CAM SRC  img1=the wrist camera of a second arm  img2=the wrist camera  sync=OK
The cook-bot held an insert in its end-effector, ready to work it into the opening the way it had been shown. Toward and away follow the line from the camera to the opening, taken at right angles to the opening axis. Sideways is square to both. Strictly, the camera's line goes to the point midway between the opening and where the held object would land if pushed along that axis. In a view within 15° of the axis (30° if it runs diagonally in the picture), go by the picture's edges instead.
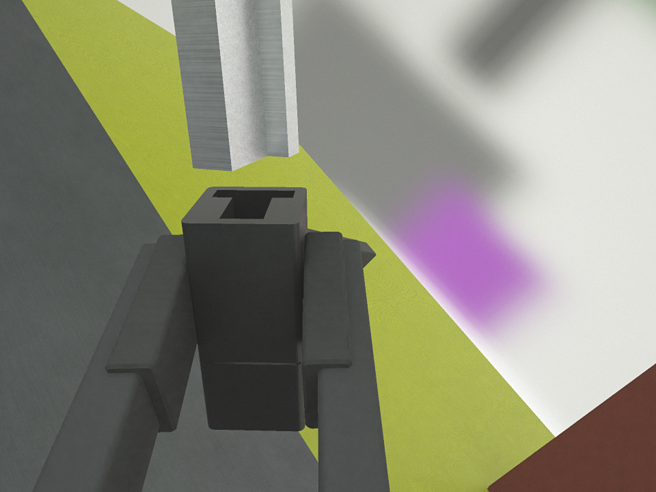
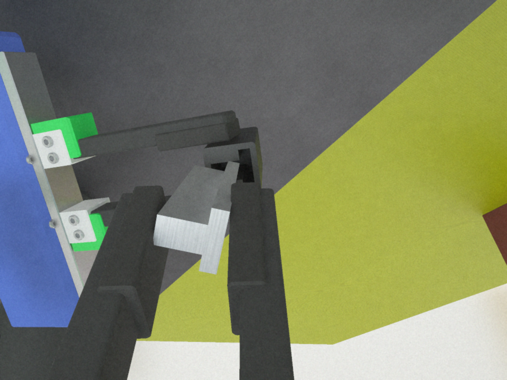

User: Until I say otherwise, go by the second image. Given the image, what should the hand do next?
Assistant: Swing the insert's back end 2° farther from the camera, pivoting on its tip. Twist it 21° counterclockwise, as seen from its back end. Move the insert 5 mm right and 3 mm closer to the camera. Then push it straight in.

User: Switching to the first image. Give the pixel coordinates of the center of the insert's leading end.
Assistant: (238, 159)

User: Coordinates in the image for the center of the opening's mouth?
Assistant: (249, 203)

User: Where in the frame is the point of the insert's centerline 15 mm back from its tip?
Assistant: (230, 69)

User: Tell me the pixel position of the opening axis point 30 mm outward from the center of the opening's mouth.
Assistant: (237, 39)

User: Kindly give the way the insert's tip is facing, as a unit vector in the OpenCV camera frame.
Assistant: [0.02, 0.92, 0.38]

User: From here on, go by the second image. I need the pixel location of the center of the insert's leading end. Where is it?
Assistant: (214, 179)

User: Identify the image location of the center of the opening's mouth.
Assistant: (232, 171)

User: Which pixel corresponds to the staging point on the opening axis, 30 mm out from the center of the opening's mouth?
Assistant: (224, 192)

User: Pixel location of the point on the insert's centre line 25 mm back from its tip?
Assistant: (206, 197)

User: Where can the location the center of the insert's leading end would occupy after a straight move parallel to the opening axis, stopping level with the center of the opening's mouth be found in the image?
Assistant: (217, 172)

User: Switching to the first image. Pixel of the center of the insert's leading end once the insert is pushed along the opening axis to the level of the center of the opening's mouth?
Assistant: (242, 214)
